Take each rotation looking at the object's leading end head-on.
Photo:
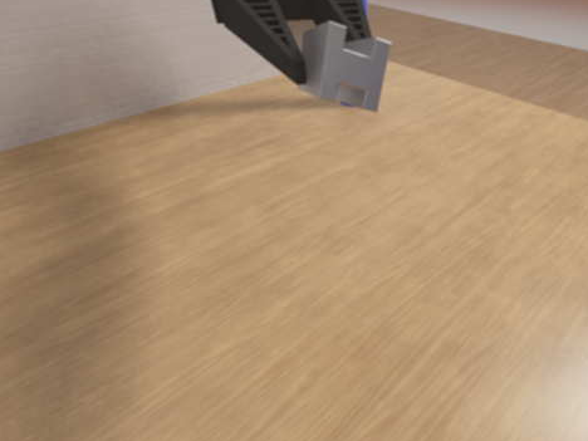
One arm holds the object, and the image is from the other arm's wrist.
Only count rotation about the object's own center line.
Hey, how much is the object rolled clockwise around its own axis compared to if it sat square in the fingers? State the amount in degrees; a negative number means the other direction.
18
